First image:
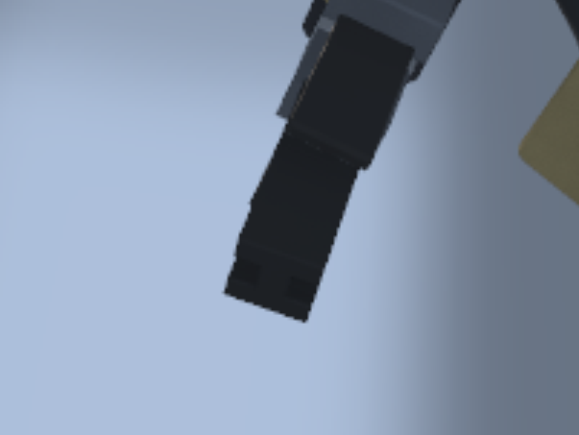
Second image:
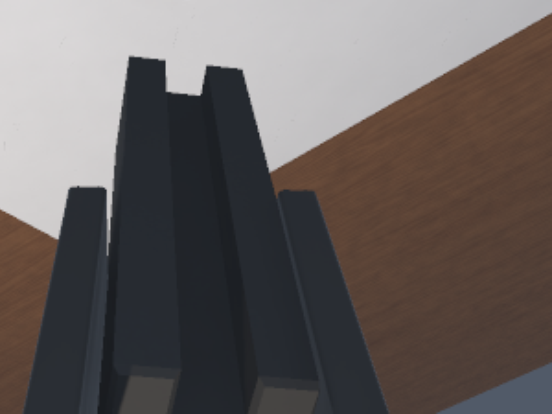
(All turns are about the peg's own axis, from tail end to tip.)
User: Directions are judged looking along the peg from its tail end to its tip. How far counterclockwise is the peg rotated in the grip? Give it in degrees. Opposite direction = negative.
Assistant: -7
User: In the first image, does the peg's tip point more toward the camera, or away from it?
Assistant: toward
